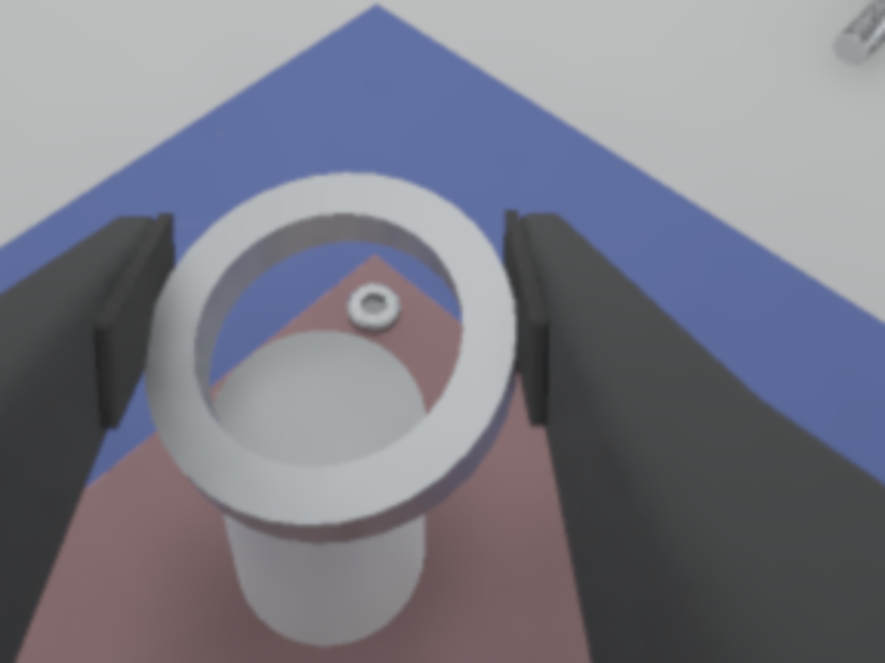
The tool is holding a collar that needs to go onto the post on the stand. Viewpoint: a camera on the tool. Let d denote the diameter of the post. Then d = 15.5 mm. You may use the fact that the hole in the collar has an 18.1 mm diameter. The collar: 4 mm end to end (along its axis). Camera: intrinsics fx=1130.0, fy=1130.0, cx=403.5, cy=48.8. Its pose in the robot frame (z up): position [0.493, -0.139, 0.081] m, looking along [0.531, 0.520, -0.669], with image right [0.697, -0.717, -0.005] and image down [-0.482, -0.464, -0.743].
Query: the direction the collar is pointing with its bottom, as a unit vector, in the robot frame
[0.19, -0.01, -0.98]
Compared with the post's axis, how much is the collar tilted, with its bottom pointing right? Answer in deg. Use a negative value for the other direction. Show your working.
Bottom at (338, 356)
10 mm back along its center line: (308, 286)
If it were straight, that would be at (331, 267)
The difference has a component of 24.3 px left
At about 16.07 px/mm, that's 24.3 / 16.07 = 1.5 mm
Its tail end leans asin(1.5 / 10) = 9° that way, so its bottom points right
=> 9
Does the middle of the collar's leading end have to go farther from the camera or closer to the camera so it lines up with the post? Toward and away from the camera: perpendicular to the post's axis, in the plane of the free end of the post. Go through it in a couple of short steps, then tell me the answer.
Bottom at (338, 356), post at (317, 424)
Gap along the axis ≈ 5.7 mm
Pushed straight on, it lands at (341, 401)
Its miss has a component of 19.8 px farther from the camera
Scale that way ≈ 12.62 px/mm
Offset = 19.8 / 12.62 = 1.6 mm
=> Closer
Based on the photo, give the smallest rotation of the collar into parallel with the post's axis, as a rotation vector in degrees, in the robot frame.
[0, 11, 0]
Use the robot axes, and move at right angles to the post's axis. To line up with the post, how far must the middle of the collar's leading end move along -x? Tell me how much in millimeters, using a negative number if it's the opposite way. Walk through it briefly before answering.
Move right ≈ -1.9 mm, along [0.79, -0.62, 0.00]
Move farther from the camera ≈ -1.6 mm, along [0.62, 0.79, 0.00]
x: -1.9 × 0.79 + -1.6 × 0.62 = -2.5 mm
=> 2.5
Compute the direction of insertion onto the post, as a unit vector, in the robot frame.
[0.00, 0.00, -1.00]
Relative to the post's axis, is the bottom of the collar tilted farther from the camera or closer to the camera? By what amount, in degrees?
Farther, 7°
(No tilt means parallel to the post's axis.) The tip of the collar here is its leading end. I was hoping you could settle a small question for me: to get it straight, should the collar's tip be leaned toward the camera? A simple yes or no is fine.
Yes
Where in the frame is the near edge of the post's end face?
(325, 530)
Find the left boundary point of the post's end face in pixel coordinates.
(207, 437)
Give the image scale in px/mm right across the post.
14.2
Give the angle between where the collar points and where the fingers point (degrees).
53°
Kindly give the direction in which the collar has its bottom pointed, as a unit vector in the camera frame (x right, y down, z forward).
[0.14, 0.64, 0.75]
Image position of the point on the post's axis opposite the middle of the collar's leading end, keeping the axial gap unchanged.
(312, 380)
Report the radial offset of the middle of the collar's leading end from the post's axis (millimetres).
2.5 mm
